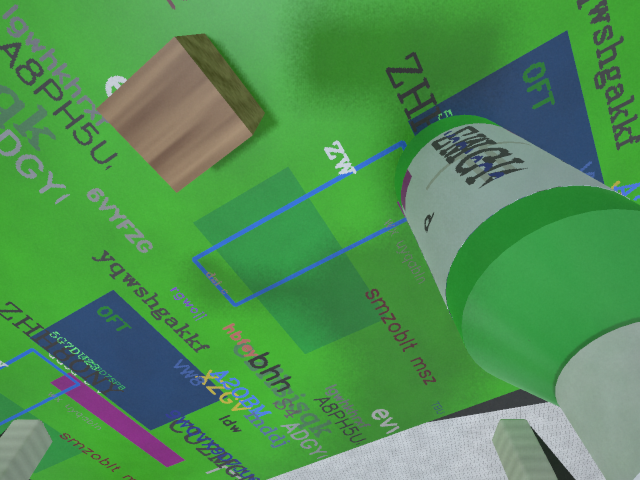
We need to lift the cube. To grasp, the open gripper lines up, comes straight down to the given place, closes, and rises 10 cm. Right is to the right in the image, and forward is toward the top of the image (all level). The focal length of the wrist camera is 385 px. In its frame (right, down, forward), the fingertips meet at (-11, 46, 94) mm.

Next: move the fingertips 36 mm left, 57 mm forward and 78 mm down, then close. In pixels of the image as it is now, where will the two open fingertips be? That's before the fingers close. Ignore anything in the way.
(22, 120) and (338, 123)

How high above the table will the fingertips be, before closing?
19 mm

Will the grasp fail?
No

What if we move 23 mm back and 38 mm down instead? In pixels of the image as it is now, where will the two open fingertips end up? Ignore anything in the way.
(134, 372) and (438, 372)

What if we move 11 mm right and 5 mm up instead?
(85, 449) and (551, 448)
